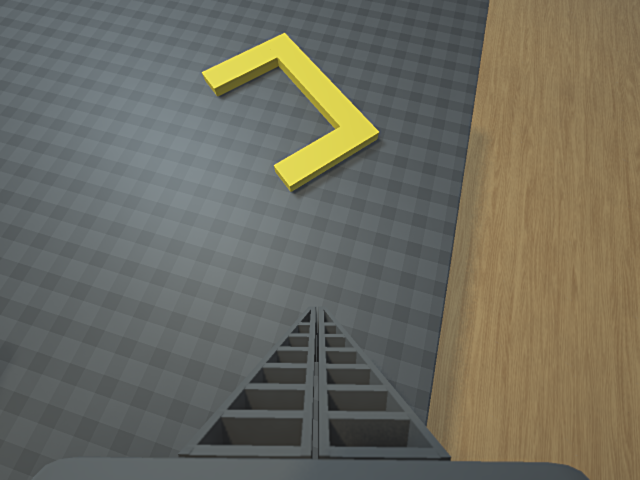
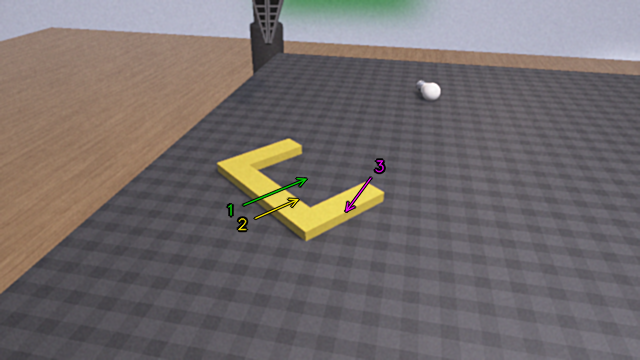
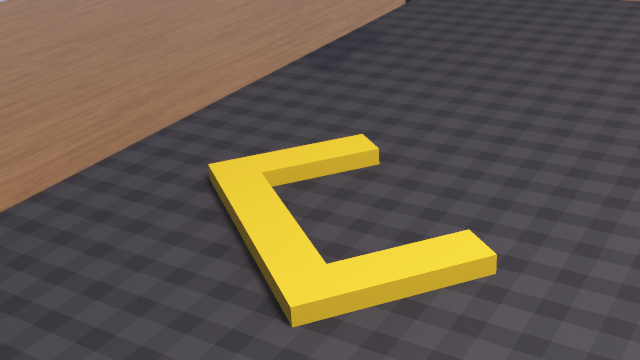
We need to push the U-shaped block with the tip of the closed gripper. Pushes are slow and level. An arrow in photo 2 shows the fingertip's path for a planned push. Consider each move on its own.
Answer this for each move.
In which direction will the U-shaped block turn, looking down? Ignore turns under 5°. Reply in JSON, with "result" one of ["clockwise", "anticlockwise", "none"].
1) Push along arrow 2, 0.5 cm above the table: {"result": "anticlockwise"}
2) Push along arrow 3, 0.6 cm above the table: {"result": "clockwise"}
